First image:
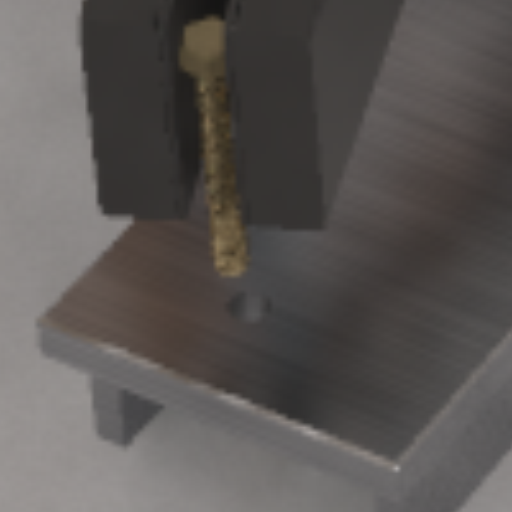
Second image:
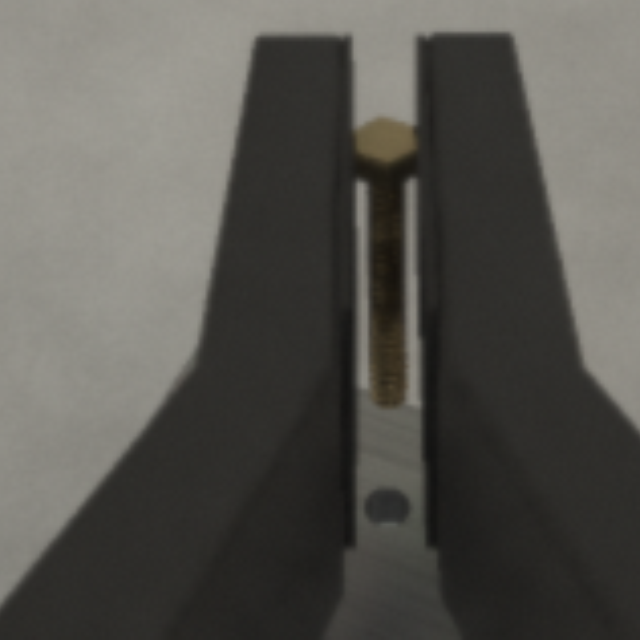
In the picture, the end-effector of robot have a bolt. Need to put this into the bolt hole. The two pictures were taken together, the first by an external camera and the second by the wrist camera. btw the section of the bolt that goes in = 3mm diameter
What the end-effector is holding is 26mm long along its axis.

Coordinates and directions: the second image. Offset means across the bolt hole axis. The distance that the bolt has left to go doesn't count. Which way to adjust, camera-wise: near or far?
Near.
